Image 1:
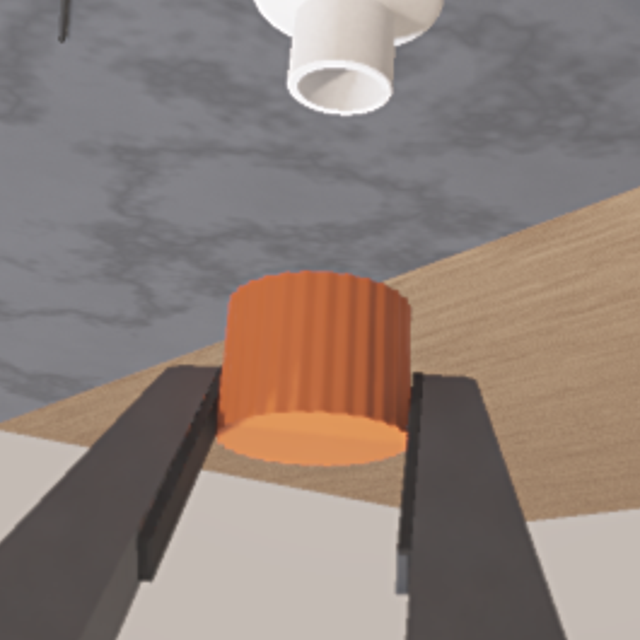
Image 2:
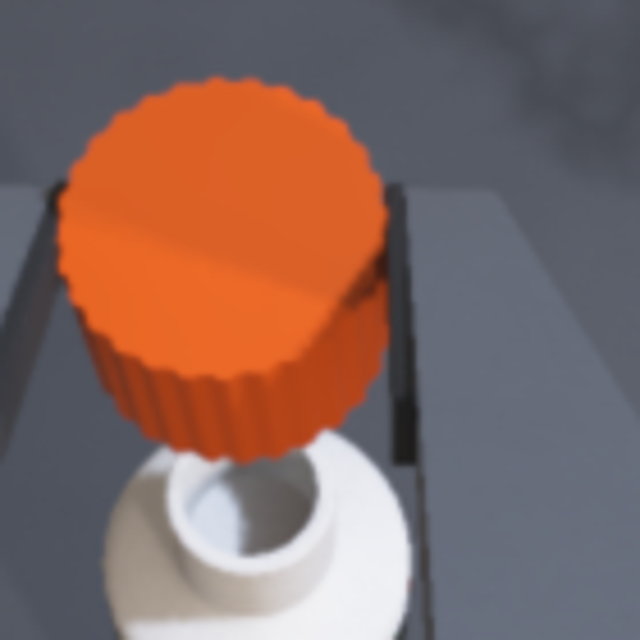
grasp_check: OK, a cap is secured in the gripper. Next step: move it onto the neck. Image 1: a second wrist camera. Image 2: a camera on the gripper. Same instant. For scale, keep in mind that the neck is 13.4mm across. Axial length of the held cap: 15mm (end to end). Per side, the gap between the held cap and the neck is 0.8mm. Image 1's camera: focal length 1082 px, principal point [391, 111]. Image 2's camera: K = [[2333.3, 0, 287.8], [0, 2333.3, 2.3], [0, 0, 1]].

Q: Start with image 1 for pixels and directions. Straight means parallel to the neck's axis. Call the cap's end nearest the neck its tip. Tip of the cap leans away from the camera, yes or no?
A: Yes
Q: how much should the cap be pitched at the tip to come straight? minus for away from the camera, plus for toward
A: +3°
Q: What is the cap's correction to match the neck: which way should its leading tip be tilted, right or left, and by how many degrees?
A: Right, 2 degrees
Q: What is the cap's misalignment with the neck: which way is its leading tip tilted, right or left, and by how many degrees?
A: Left, 2 degrees
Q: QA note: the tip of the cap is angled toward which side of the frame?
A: Left
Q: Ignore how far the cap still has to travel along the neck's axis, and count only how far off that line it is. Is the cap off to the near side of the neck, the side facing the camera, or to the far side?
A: far
